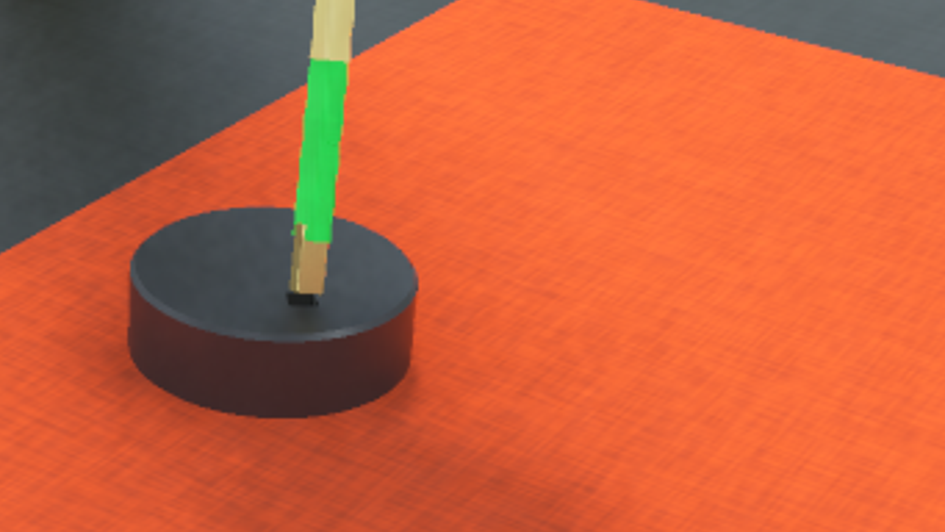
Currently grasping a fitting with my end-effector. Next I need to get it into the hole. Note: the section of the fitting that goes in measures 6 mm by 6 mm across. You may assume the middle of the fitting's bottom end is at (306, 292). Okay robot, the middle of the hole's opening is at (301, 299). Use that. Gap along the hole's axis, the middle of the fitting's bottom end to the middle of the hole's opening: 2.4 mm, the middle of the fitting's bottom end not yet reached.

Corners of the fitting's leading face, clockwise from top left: (288, 289), (315, 291), (323, 294), (296, 292)
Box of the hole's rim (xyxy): [284, 291, 319, 306]
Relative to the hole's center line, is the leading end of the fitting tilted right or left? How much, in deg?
Left, 2°
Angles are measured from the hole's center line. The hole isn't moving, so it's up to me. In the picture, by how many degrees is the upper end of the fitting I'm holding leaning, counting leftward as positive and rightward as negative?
-2°
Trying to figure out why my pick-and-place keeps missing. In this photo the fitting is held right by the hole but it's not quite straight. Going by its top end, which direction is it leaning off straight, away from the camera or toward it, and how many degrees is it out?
Away from the camera, 22°
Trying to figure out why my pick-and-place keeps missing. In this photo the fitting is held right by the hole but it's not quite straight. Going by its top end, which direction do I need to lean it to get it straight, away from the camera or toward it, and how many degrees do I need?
Toward the camera, 22°
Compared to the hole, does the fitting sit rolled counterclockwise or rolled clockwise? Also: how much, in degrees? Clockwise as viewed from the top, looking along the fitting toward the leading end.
Hard to tell from this view: probably between 8° clockwise and 38° counterclockwise. A closer look or another angle would help.
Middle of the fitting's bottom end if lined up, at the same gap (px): (302, 289)
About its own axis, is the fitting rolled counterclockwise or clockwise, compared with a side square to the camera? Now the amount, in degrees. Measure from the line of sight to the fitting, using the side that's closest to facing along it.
Can't tell exactly from this view: probably between 15° clockwise and 31° counterclockwise. I'd look again from closer, or from another side.
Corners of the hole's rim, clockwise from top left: (284, 292), (313, 291), (319, 305), (289, 306)
